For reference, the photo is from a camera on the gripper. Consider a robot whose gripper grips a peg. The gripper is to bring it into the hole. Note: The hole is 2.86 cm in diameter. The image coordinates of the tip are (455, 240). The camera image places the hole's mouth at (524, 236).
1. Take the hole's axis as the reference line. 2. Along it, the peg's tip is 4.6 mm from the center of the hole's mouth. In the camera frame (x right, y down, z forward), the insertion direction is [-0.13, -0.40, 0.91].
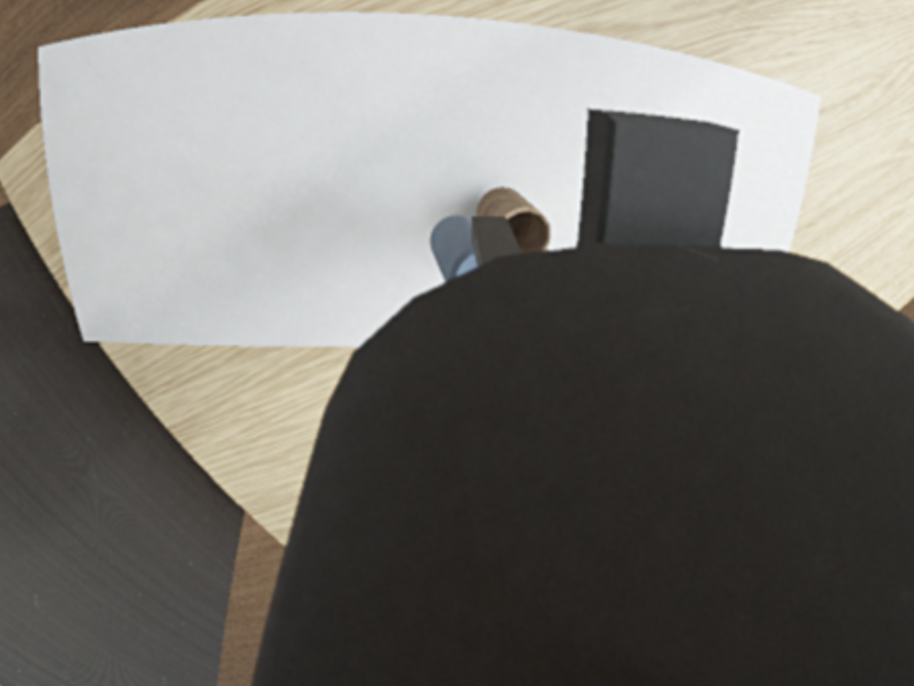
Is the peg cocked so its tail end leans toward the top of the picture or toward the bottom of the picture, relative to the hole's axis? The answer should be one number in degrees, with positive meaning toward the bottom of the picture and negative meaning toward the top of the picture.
-11

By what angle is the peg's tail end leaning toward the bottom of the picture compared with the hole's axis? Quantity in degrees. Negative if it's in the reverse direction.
-11
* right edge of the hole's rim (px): (547, 235)
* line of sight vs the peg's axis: 11°
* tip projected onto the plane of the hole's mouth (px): (454, 238)
